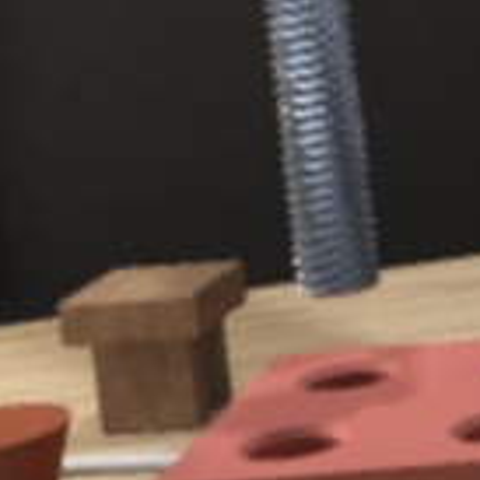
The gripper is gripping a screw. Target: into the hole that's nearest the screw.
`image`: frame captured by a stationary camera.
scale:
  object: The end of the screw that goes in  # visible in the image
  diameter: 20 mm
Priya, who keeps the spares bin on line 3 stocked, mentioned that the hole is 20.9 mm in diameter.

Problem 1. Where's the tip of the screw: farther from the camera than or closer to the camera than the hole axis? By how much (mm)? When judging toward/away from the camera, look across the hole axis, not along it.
Hard to tell from this view: probably between 3.0 mm closer and 12.0 mm farther. I'd look again from closer, or from another side.

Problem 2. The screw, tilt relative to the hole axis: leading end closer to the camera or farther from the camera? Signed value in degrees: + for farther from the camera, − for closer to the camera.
0

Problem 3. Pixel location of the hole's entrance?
[349, 375]

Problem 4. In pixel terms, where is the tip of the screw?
[339, 288]

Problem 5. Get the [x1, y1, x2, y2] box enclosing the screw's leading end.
[301, 279, 378, 298]

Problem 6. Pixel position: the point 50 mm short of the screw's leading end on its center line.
[316, 81]

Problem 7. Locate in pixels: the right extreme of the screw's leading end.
[378, 283]

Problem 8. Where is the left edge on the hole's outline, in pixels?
[304, 382]

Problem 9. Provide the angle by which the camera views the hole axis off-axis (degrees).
75°

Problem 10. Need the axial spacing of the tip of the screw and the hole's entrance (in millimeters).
21.2 mm

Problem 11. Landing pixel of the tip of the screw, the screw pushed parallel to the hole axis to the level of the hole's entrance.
[349, 375]
